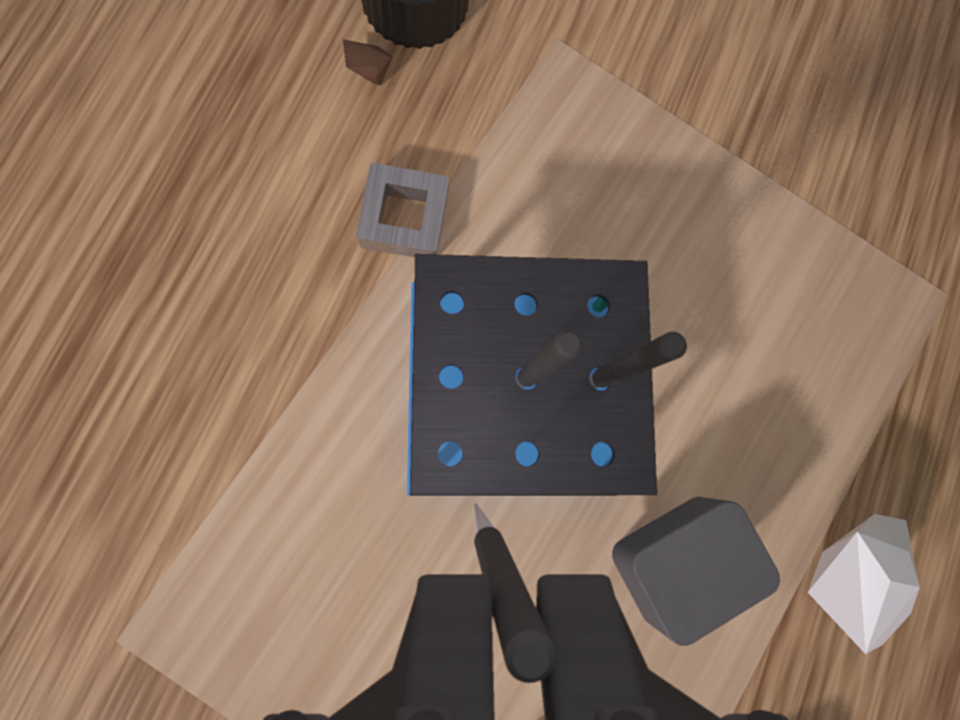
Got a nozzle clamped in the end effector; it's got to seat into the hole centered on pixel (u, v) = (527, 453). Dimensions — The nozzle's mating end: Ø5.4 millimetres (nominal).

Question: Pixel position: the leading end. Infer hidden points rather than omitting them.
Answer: (475, 505)
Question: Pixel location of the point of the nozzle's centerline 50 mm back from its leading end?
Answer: (492, 551)
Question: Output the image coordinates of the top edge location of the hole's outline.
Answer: (527, 441)
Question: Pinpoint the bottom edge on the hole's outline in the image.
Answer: (527, 466)
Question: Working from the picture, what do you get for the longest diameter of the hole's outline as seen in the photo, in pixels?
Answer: 25 px
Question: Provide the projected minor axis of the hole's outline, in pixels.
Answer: 24 px
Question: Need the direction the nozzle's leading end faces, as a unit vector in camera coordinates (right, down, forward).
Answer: [-0.07, 0.05, 1.00]
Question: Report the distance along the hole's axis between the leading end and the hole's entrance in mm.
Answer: Unclear when looking along the axis: probably 4 to 24 mm. A look from the side would help.
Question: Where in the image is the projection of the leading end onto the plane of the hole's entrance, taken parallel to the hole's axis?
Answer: (472, 502)
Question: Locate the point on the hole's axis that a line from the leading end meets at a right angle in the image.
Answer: (534, 453)
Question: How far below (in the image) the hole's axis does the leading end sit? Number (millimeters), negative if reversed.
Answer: 14.4
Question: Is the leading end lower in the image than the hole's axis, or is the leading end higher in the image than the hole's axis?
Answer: Lower
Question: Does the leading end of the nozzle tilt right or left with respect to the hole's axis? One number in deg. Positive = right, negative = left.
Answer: 0.5
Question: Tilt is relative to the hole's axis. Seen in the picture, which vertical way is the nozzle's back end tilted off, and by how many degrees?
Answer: Down, 6.2°
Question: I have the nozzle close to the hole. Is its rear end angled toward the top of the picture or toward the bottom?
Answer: Bottom
